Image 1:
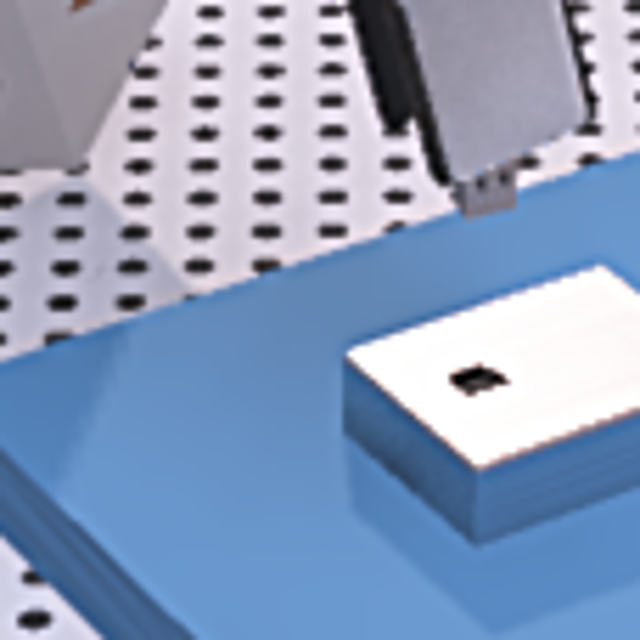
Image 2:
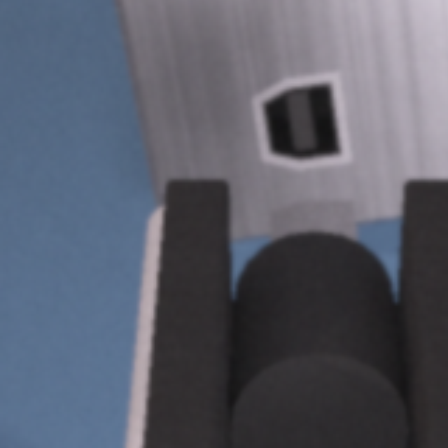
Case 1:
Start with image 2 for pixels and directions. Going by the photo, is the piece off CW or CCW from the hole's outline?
It's off 9° CW.
